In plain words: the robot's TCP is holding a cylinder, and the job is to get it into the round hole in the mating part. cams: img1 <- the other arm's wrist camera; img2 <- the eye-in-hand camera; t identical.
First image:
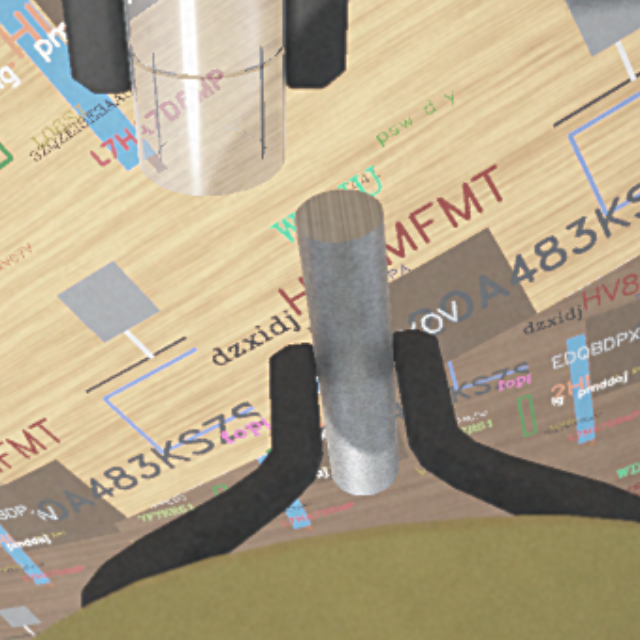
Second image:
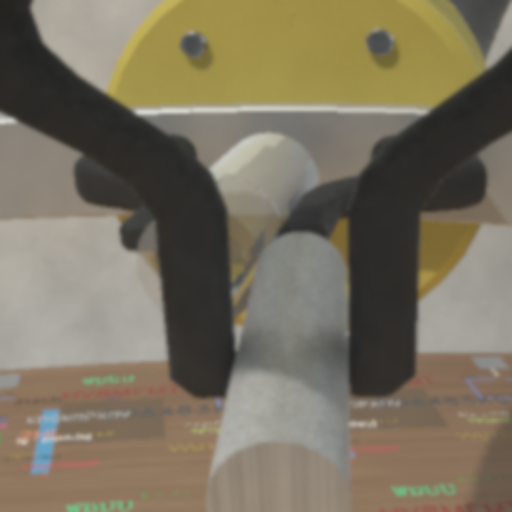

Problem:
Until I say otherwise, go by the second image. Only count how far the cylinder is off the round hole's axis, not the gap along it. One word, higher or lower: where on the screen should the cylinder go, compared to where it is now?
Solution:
lower
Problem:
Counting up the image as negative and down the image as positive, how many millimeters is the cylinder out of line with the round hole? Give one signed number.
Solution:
-2.0 mm
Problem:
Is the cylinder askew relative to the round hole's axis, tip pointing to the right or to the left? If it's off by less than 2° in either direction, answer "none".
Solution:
left
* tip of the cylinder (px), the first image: (338, 214)
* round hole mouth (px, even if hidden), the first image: (212, 155)
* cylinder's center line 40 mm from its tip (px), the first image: (361, 430)
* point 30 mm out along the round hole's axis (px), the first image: (221, 344)
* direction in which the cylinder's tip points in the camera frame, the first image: [-0.17, -0.80, -0.58]
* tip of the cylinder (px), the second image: (301, 275)
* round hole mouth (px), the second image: (198, 265)
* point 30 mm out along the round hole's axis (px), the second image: (120, 363)
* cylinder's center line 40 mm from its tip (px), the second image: (284, 441)
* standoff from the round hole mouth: 7.4 mm
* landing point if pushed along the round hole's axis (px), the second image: (311, 255)
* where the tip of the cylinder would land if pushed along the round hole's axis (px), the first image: (341, 161)
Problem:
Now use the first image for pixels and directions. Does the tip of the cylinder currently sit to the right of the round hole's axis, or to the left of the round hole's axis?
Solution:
right
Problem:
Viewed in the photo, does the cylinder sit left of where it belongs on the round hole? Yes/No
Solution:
No
